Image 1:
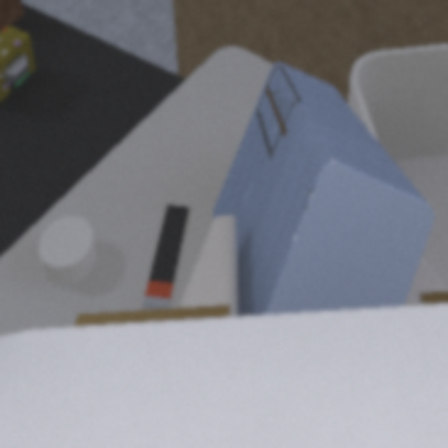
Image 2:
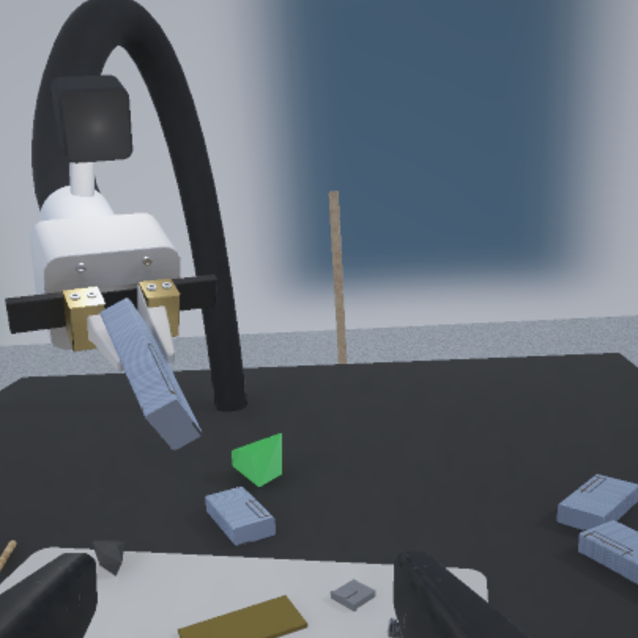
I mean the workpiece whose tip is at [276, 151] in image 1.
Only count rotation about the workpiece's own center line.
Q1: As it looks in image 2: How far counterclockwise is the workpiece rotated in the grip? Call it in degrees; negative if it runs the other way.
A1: 27

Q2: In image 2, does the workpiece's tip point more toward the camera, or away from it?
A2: toward

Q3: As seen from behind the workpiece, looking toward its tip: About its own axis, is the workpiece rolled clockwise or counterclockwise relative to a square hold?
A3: clockwise

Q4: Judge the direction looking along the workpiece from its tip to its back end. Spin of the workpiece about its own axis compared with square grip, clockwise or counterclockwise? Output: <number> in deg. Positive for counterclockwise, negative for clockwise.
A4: 27
